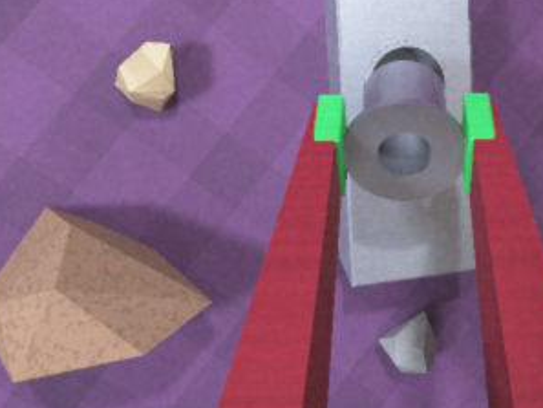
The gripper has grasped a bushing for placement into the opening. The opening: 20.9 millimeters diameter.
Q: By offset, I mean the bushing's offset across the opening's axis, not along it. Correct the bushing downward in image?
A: No
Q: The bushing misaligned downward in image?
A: Yes
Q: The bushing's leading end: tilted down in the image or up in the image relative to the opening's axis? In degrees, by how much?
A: Up, 29°
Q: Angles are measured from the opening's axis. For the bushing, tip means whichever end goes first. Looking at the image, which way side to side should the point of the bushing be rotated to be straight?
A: Left
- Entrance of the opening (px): (407, 85)
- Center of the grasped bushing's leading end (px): (404, 95)
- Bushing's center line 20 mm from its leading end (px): (404, 146)
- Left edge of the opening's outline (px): (369, 86)
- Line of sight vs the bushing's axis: 34°
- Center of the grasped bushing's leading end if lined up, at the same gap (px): (422, 89)
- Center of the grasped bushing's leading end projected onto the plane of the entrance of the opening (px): (391, 91)
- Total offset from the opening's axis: 4.8 mm
